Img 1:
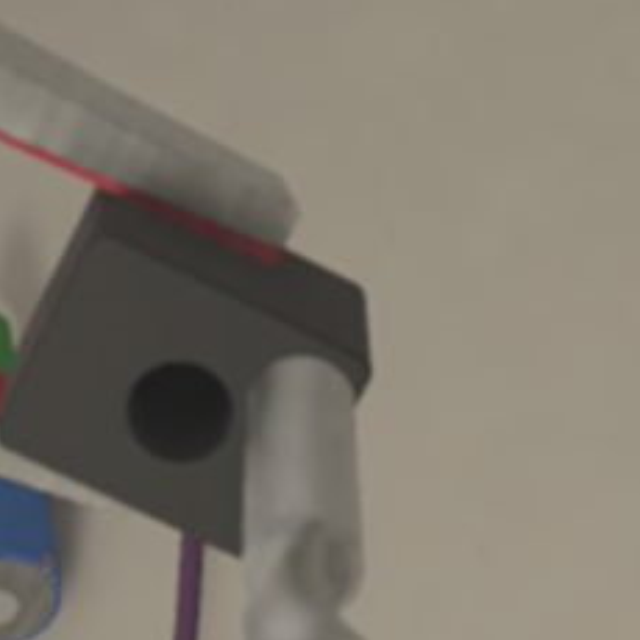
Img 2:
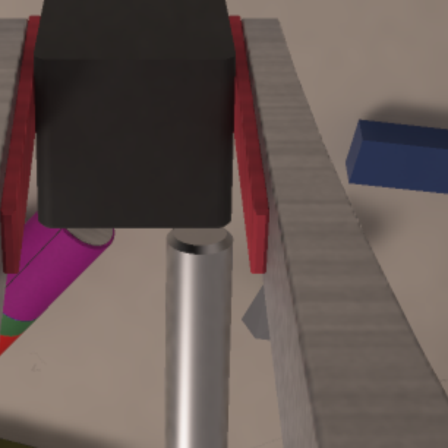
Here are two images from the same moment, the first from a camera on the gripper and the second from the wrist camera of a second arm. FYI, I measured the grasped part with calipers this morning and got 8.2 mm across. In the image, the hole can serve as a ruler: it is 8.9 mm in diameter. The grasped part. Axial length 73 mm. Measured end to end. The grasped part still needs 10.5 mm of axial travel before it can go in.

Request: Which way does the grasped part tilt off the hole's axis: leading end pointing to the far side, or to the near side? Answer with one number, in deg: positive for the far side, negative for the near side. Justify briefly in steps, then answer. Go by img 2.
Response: Leading end at (199, 232)
30 mm back along its center line: (196, 439)
If it were straight, that would be at (196, 439)
The difference has a component of 0.2 px to the near side
At about 4.68 px/mm, that's 0.2 / 4.68 = 0.0 mm
Its tail end leans asin(0.0 / 30) = 0° that way
Final answer: 0

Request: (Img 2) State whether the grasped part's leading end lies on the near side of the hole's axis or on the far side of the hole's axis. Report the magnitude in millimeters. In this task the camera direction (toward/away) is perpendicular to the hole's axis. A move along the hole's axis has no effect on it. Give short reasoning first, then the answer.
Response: Img 2: leading end at (199, 232), hole at (128, 178)
Img 1: leading end at (301, 403), hole at (179, 412)
Let g be the gap along the axis, d the offset away from img 2's camera, and s the offset to the right in img 2
s ≈ 8.5 mm
In img 2 it looks 6.6 mm out along the axis: 0.9 g - 0.43 d + 0.01 s = 6.6
In img 1 it looks 9.3 mm across the axis (right is positive): 0.94 d + 0.33 s = 9.3
Solving: g = 10.5 mm, d = 6.9 mm
Final answer: Far side, 6.9 mm

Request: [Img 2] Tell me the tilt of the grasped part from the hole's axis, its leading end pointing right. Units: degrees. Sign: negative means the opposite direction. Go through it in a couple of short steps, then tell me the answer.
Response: Leading end at (199, 232)
30 mm back along its center line: (196, 439)
If it were straight, that would be at (196, 439)
The difference has a component of 0.0 px right
At about 7.73 px/mm, that's 0.0 / 7.73 = 0.0 mm
Its tail end leans asin(0.0 / 30) = 0° that way
Final answer: 0

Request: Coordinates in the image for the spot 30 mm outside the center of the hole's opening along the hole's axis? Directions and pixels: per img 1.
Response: (165, 559)

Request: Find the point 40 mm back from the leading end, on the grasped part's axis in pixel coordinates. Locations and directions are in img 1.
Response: (304, 620)

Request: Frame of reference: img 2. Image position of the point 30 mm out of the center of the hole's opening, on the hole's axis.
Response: (128, 400)

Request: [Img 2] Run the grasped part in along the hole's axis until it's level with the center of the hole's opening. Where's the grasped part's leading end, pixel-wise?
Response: (201, 154)

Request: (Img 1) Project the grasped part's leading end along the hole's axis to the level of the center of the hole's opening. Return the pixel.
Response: (300, 358)

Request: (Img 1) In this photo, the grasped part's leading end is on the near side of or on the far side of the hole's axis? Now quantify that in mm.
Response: Near side, 5.1 mm

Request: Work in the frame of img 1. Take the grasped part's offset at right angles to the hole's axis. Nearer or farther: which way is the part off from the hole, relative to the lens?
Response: Nearer

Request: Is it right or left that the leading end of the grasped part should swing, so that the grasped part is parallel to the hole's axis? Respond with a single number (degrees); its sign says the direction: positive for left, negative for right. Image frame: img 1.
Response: 0
